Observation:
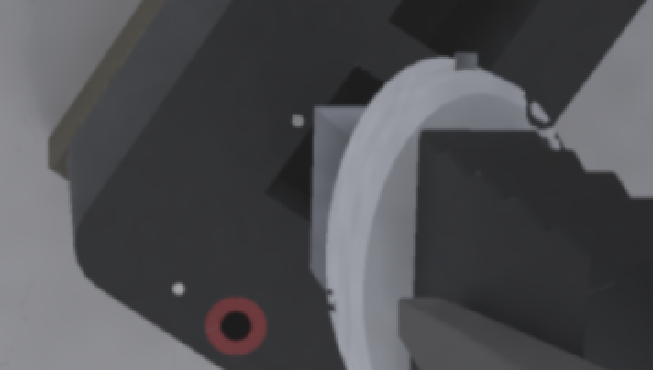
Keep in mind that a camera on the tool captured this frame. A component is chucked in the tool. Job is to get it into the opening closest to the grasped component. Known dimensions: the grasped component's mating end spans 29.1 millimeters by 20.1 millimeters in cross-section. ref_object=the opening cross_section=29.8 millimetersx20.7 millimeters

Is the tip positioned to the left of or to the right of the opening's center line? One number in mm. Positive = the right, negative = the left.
-1.3

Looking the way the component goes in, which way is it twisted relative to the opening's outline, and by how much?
Counterclockwise, 33.3°

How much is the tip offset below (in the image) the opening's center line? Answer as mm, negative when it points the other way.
1.7

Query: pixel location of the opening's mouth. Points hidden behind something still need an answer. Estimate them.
(356, 159)

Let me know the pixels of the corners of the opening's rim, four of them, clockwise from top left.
(356, 63), (450, 124), (356, 253), (264, 193)

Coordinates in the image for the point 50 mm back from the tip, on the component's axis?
(501, 316)

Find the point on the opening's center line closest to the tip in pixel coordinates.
(375, 177)

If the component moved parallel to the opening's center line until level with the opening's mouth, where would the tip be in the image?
(349, 168)

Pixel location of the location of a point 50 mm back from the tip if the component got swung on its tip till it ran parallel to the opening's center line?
(498, 313)
